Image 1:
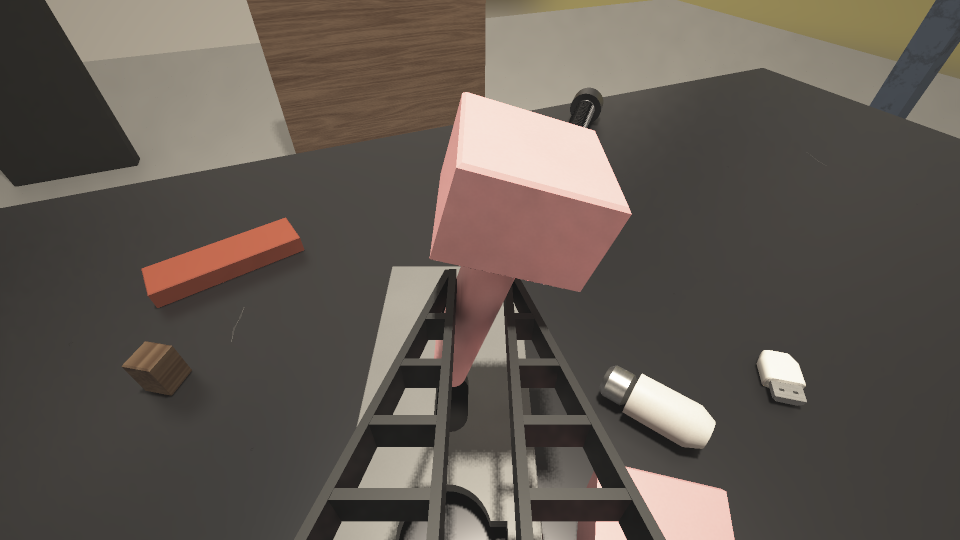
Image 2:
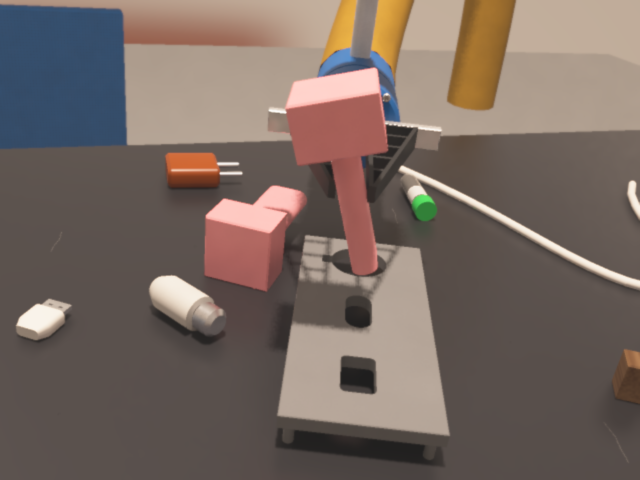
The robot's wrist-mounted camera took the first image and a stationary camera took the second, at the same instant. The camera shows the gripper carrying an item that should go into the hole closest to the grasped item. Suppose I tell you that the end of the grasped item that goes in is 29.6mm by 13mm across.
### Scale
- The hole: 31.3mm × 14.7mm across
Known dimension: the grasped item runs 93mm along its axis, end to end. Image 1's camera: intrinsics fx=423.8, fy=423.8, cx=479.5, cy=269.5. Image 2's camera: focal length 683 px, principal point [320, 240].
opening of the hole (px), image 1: [451, 398]
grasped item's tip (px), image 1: [450, 353]
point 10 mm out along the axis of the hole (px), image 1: [450, 386]
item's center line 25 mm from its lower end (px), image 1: [467, 314]
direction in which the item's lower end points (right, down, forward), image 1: [-0.29, 0.70, 0.65]
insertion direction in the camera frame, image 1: [0.00, 0.73, 0.68]
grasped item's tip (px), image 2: [364, 260]
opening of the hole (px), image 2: [358, 311]
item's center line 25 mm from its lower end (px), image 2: [357, 217]
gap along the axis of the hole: 32.3 mm
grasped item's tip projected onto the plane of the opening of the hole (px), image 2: [356, 311]
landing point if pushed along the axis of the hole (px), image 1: [454, 396]
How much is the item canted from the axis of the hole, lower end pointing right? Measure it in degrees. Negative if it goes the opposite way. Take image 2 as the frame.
16.6
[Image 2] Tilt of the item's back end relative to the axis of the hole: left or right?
left
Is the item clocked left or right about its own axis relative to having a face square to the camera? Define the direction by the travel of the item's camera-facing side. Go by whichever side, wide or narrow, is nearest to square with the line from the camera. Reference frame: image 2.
left
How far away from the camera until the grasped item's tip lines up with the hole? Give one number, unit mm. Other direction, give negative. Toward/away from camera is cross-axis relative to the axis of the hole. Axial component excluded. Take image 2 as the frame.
0.8
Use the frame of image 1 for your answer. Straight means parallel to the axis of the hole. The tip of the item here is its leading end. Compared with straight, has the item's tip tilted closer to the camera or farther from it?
Farther from the camera.
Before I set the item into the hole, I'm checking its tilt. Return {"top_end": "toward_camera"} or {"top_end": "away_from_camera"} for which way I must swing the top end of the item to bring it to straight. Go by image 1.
{"top_end": "away_from_camera"}
